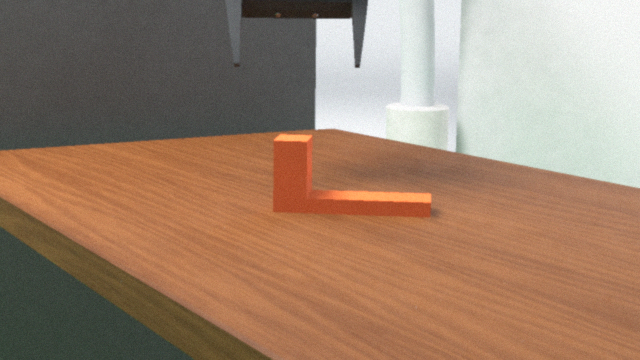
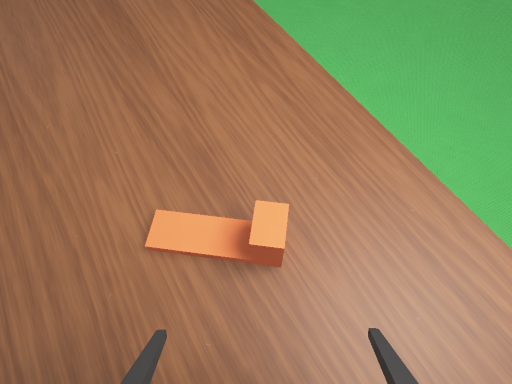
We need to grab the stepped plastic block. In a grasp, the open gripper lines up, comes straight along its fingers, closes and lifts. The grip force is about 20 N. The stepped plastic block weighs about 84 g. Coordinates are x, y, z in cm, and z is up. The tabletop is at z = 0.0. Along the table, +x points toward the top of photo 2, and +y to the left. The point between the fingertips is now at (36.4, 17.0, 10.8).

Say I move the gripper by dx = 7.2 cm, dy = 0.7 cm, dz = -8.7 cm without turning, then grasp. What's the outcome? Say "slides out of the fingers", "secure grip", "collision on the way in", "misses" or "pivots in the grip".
secure grip
